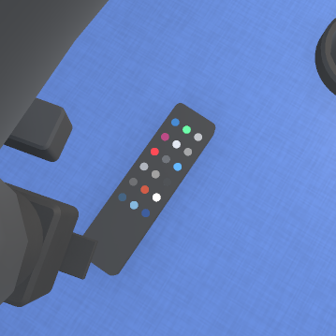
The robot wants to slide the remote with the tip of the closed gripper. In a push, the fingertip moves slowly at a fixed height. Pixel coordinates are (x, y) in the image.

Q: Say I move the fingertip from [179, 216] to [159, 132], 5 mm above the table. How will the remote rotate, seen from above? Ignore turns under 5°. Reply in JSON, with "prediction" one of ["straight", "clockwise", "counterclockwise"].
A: {"prediction": "counterclockwise"}
